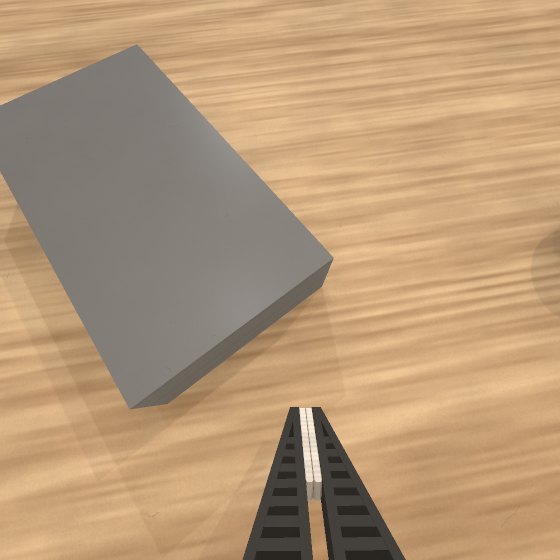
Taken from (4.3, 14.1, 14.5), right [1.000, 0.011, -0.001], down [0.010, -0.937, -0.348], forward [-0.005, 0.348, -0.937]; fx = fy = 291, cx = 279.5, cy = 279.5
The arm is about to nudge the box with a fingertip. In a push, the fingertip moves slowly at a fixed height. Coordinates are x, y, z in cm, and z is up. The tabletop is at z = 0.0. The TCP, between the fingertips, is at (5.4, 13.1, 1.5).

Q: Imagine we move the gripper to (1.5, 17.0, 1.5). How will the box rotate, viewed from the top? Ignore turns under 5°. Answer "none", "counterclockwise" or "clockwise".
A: none
